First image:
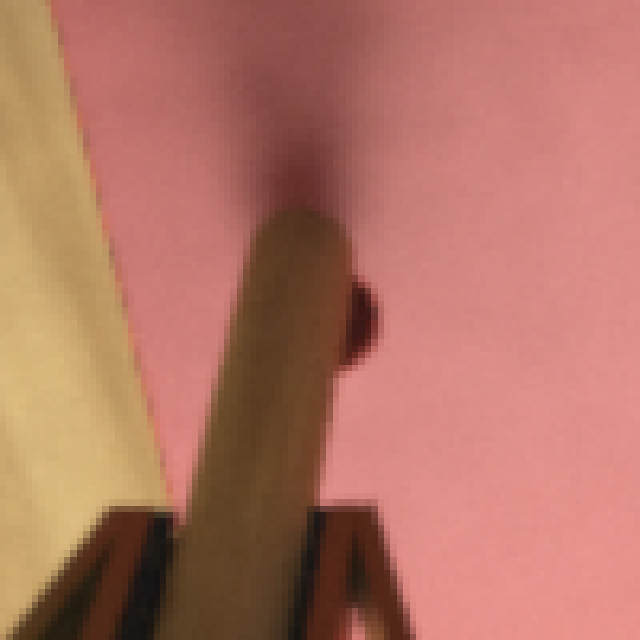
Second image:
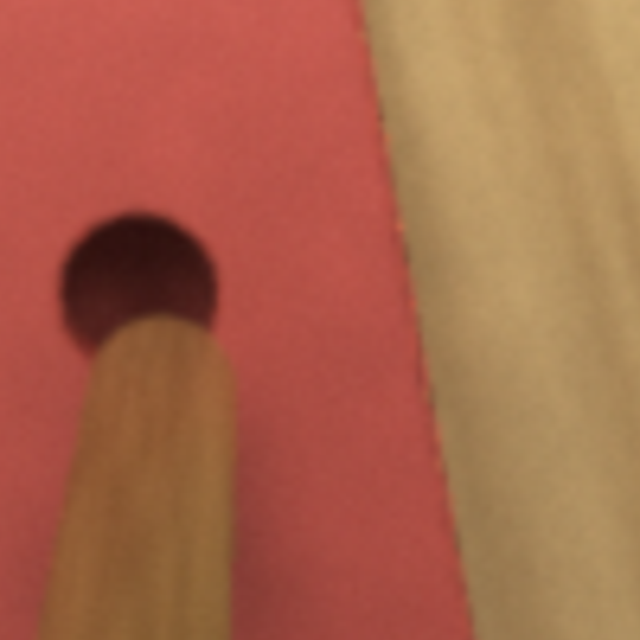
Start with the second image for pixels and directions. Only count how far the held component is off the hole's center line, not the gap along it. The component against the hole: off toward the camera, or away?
away

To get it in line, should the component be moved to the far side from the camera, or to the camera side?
To the camera side, 4.5 mm.

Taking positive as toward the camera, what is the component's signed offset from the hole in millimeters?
-4.5 mm

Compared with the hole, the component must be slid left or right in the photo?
Left
